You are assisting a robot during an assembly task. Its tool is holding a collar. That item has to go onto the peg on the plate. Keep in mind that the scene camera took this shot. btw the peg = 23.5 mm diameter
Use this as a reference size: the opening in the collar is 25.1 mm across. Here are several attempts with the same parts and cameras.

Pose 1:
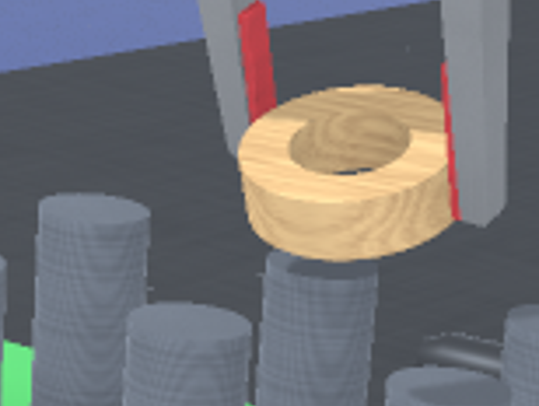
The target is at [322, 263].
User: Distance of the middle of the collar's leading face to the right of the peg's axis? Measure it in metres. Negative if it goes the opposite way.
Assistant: 0.0060
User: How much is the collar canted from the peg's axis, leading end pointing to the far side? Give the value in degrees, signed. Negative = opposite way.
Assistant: 17
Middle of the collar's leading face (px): [357, 200]
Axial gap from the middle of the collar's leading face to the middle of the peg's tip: 0.0155 m

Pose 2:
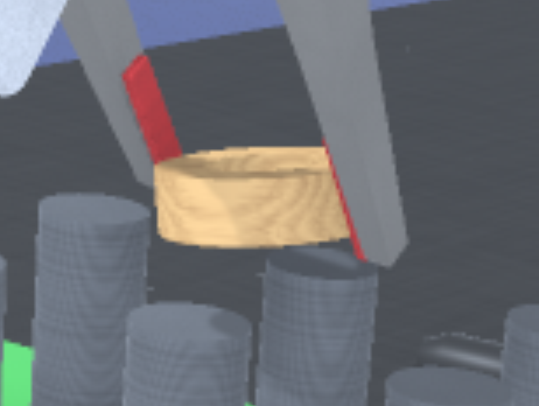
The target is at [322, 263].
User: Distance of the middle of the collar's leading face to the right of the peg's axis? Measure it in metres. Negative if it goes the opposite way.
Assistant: -0.0118
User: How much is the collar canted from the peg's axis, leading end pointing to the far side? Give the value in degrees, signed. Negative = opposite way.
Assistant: -6
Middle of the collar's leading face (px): [268, 228]
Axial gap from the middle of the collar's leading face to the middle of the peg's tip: 0.0060 m

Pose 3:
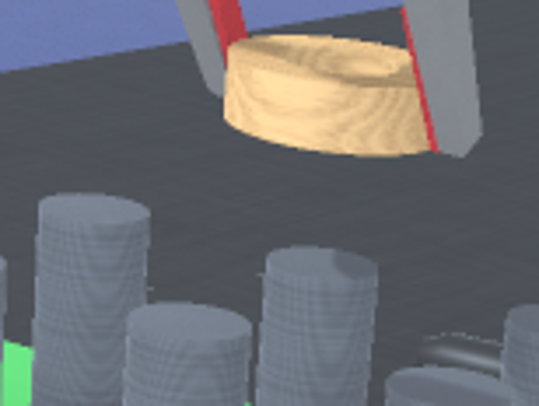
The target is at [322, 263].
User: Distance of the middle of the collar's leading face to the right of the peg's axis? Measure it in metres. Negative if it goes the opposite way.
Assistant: 0.0000
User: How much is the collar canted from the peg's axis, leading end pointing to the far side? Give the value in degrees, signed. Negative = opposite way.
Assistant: 0
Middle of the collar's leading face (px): [334, 127]
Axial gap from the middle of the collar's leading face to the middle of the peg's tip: 0.0288 m

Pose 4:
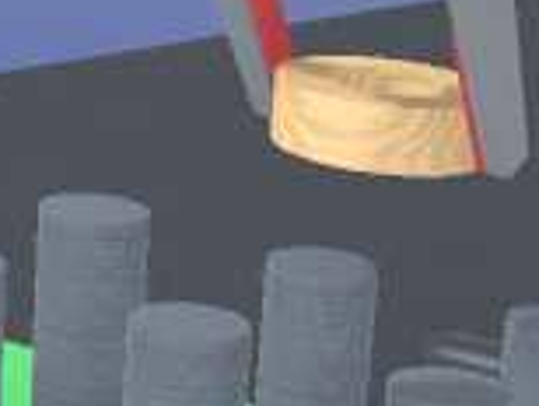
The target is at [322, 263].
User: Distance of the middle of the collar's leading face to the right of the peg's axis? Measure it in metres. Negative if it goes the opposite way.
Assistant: 0.0098
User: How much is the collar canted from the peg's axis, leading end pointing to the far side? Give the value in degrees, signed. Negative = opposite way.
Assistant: 0
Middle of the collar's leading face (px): [380, 147]
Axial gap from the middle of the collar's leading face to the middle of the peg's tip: 0.0257 m

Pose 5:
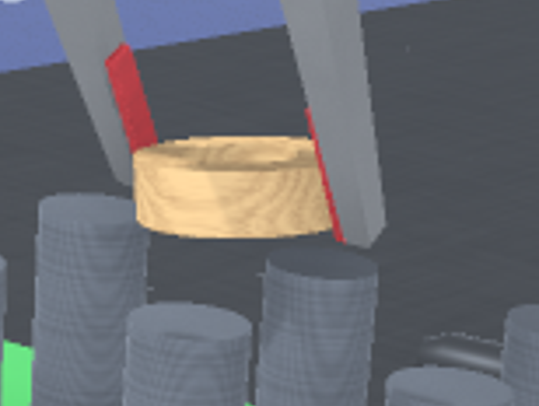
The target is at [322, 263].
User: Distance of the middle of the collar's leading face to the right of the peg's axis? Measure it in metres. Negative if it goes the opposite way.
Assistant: -0.0170
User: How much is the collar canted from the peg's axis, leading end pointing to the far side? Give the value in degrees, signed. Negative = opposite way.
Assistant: -4
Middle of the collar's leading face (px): [245, 217]
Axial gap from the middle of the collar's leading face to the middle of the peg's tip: 0.0049 m

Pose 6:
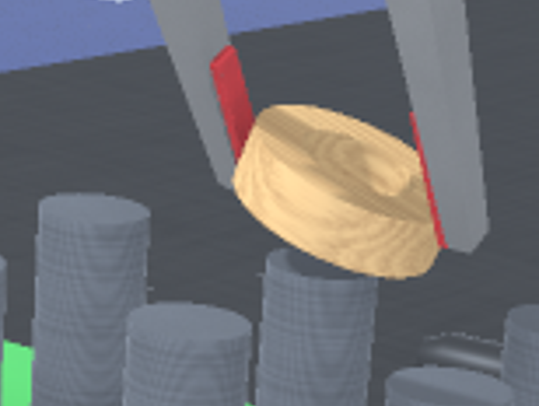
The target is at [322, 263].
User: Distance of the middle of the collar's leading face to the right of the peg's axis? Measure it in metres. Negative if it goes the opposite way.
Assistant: 0.0016
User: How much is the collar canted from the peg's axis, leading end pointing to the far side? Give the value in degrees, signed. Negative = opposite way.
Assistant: 9
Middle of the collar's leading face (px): [334, 218]
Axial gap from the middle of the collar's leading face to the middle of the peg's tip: 0.0084 m

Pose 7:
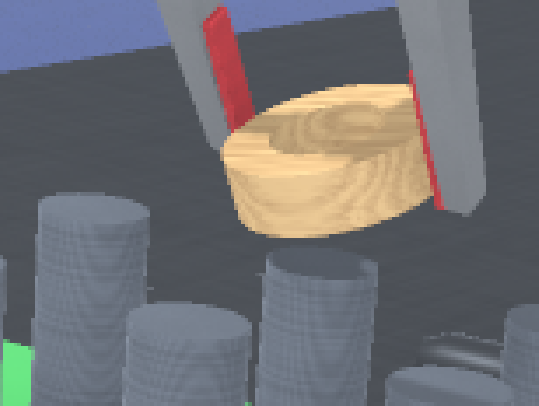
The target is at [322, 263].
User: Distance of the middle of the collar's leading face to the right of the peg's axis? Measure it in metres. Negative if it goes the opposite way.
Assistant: 0.0033
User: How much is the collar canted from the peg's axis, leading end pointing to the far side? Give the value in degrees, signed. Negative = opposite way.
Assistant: 9
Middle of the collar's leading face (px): [345, 189]
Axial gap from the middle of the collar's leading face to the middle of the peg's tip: 0.0159 m

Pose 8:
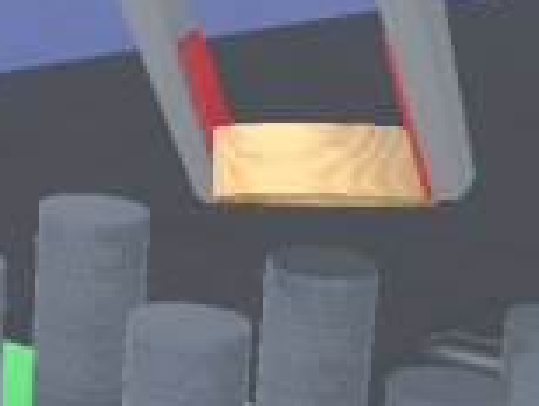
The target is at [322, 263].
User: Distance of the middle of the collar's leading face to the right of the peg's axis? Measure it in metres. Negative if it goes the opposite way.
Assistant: -0.0004
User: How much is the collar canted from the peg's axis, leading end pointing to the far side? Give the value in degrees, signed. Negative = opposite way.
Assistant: -18
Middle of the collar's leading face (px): [326, 200]
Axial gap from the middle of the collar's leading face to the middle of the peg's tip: 0.0168 m
